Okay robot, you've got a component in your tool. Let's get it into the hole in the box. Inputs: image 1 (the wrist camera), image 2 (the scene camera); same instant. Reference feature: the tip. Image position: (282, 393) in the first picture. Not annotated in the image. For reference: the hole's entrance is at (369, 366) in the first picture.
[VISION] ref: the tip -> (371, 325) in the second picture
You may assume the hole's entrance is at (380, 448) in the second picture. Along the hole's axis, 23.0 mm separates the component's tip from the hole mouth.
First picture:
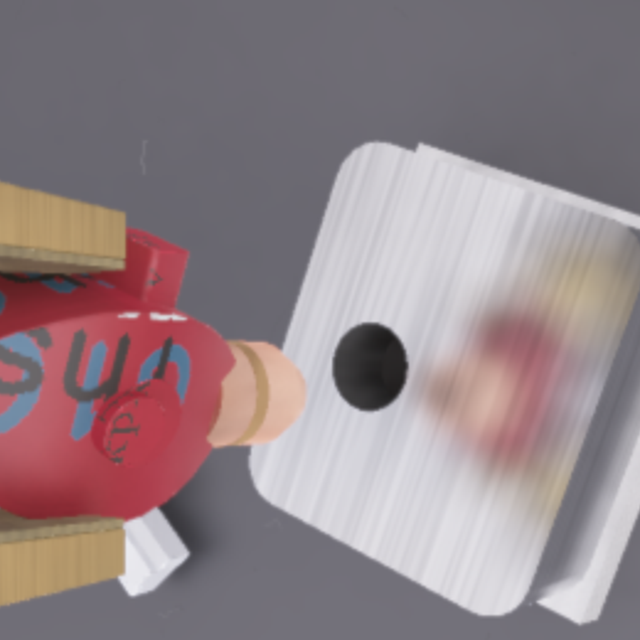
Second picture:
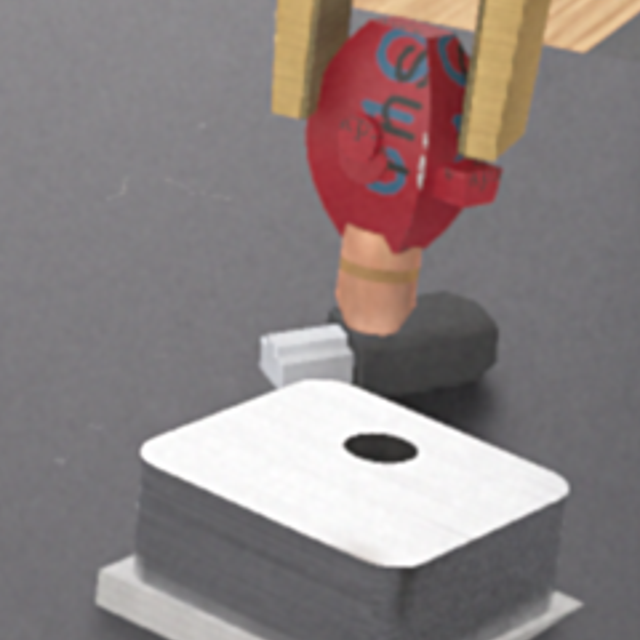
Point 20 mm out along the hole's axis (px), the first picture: (294, 364)
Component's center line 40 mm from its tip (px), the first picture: (40, 393)
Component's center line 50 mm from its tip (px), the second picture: (409, 49)
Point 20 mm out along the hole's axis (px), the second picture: (392, 345)
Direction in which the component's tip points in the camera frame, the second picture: [-0.17, 0.92, 0.35]
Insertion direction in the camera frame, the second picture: [-0.15, 0.88, 0.45]
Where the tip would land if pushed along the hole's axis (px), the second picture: (359, 443)
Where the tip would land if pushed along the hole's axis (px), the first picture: (369, 393)
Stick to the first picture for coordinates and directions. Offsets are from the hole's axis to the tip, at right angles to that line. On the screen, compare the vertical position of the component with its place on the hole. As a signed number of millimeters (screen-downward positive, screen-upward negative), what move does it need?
-4.1 mm
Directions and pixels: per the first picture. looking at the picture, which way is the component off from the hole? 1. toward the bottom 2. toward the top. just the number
1
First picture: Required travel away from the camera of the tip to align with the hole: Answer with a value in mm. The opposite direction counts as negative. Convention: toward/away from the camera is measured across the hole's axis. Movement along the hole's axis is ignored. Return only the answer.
+0.1
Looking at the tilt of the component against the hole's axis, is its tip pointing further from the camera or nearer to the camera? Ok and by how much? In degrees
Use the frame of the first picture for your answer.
Nearer, 6°
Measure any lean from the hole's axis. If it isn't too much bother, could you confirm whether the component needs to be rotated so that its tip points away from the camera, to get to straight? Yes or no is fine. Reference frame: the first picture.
Yes
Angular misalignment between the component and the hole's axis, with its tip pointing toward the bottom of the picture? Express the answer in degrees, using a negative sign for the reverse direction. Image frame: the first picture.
0
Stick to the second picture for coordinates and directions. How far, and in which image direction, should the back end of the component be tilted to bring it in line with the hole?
2° to the left
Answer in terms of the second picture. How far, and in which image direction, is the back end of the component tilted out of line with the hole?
2° to the right
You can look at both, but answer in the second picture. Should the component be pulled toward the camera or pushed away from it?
pulled
